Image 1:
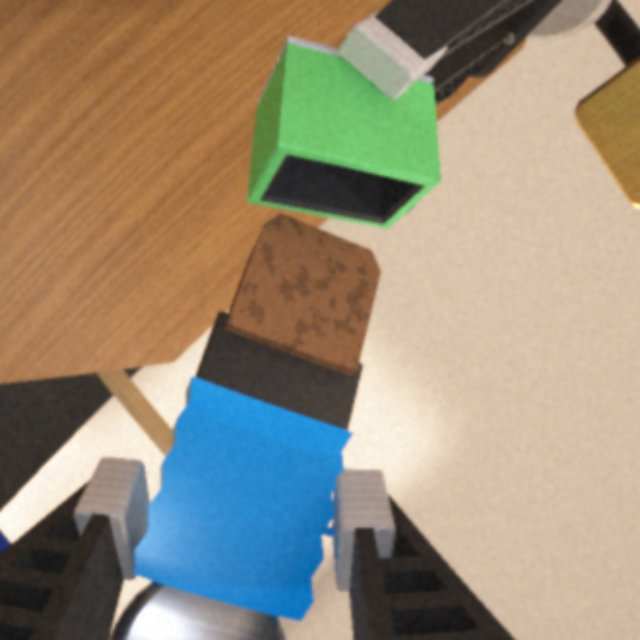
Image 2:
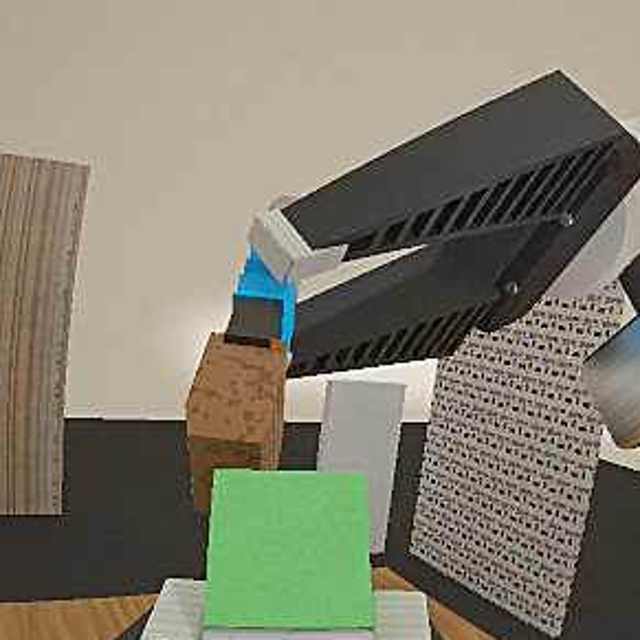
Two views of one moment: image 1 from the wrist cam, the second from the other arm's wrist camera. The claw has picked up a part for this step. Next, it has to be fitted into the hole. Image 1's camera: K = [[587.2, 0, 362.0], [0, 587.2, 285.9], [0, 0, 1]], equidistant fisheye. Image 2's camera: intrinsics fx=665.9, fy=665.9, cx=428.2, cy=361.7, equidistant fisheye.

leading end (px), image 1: (317, 246)
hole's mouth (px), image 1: (340, 192)
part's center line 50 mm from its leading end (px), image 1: (243, 495)
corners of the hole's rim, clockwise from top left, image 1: (290, 157), (418, 186), (381, 221), (265, 199)
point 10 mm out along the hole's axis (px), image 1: (339, 241)
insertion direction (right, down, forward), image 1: [0.00, -0.94, 0.35]
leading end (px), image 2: (225, 479)
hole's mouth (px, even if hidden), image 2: (292, 514)
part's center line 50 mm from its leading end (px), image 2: (266, 316)
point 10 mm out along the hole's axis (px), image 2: (293, 460)
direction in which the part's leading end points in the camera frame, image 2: [0.05, 0.60, -0.80]
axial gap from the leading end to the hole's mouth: 6.2 mm
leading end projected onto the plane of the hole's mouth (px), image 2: (223, 513)
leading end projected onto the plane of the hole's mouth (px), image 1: (318, 218)
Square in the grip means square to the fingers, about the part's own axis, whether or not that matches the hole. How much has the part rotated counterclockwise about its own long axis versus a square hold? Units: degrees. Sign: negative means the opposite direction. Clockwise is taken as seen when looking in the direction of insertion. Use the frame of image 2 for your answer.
-16
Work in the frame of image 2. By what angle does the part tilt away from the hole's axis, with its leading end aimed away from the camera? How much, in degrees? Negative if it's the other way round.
-15
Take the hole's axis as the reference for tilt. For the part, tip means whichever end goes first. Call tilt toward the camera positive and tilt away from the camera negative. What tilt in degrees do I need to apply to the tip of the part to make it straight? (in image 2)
-15°
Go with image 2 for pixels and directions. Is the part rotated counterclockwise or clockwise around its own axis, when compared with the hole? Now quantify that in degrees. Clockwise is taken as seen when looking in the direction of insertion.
counterclockwise, 3°
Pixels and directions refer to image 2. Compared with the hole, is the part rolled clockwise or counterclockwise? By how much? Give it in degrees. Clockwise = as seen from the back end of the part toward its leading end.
counterclockwise, 3°
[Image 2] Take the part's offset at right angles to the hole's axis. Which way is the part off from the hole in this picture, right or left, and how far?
Left, 11.3 mm
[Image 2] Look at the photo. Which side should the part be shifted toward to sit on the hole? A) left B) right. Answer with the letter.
B
